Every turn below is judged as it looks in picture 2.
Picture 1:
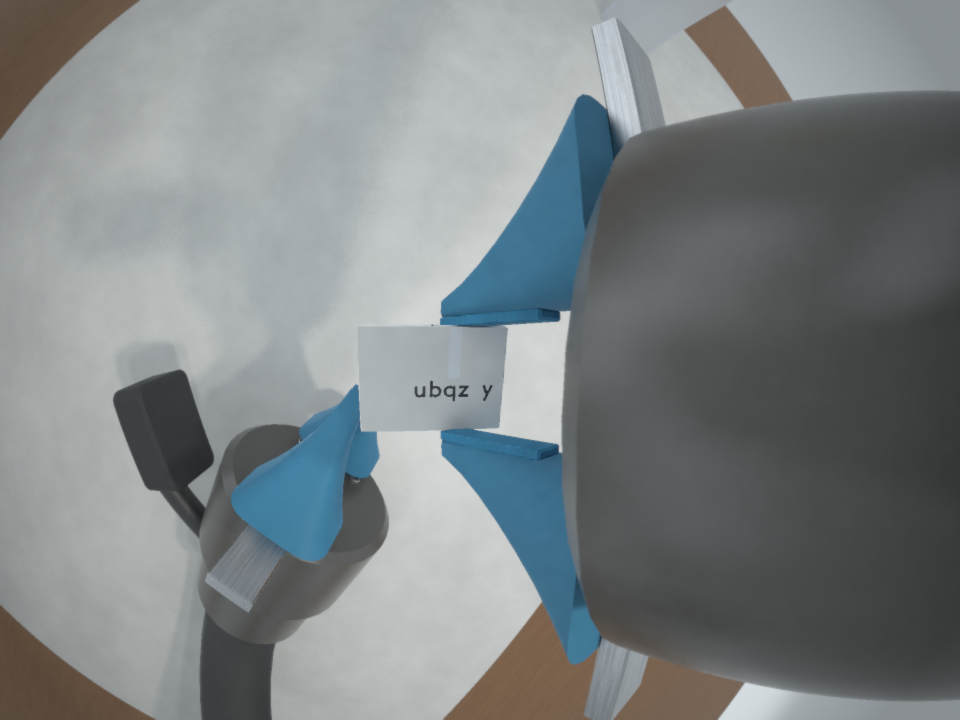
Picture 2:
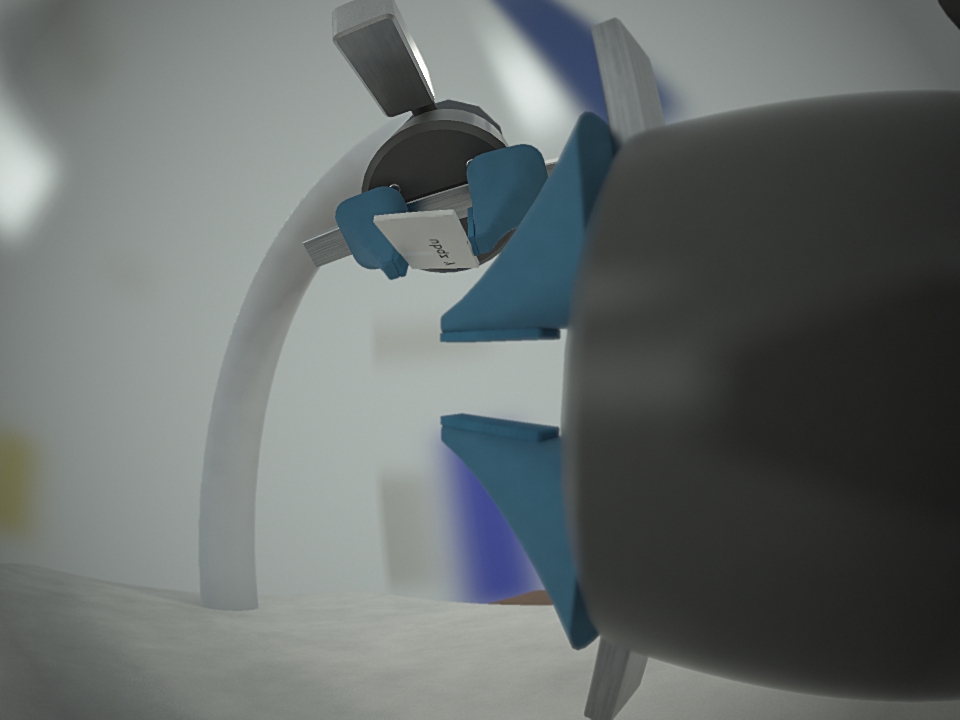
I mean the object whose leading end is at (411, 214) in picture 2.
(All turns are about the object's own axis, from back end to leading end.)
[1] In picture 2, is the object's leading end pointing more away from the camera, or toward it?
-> Toward

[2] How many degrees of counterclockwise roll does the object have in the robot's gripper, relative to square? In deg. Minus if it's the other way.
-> -17
